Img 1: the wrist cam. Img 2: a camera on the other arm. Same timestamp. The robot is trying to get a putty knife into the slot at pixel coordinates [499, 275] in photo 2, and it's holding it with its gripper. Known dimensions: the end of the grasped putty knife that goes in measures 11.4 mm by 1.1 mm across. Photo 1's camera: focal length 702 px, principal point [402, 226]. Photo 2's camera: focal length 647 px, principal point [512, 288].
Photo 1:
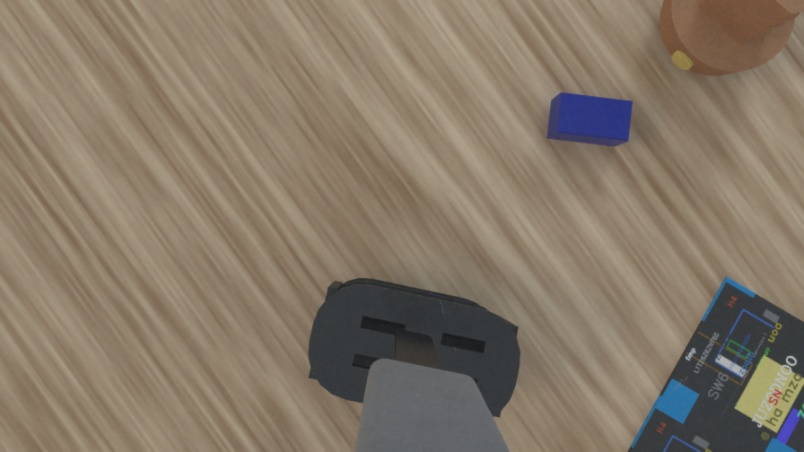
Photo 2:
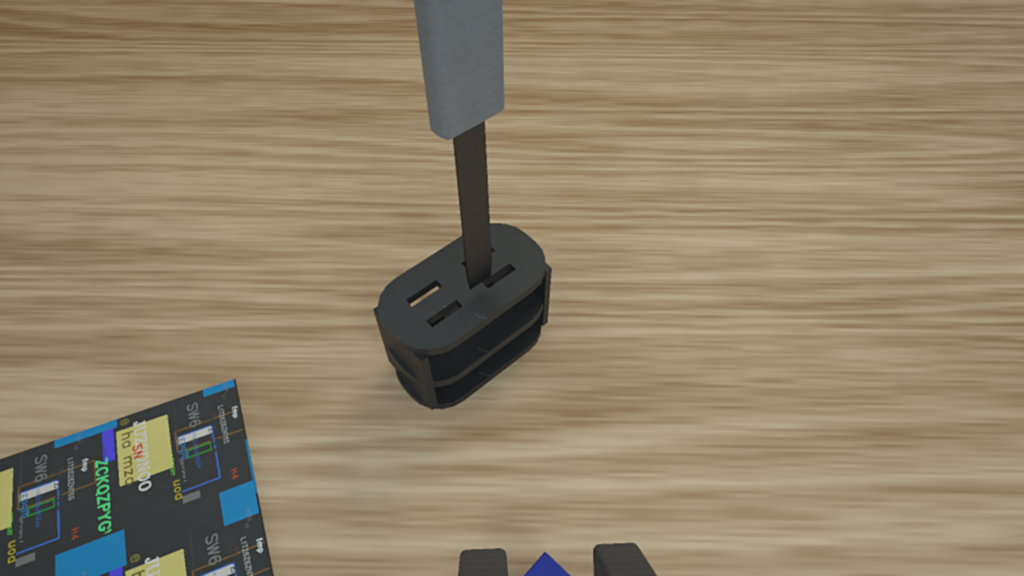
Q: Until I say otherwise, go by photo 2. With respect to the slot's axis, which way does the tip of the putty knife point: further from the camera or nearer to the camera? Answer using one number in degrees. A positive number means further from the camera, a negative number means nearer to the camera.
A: -2
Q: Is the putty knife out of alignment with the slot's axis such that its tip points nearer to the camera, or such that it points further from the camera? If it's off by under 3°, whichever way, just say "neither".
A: neither
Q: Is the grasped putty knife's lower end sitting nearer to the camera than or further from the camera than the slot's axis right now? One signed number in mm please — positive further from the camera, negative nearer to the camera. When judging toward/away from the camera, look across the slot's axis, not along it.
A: -6.2
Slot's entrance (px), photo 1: [383, 326]
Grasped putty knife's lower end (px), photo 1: [412, 332]
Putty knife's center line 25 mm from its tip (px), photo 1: [415, 346]
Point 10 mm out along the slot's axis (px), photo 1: [383, 330]
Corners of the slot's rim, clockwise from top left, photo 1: [362, 315], [406, 324], [403, 336], [360, 327]
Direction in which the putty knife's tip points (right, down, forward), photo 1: [-0.01, -0.01, 1.00]
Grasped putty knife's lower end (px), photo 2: [480, 282]
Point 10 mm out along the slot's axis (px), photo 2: [498, 259]
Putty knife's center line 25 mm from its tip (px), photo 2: [476, 236]
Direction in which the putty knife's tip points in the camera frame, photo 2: [0.01, 0.63, 0.78]
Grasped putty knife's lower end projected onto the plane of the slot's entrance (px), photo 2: [480, 289]
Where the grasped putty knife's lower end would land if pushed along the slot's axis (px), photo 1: [412, 331]
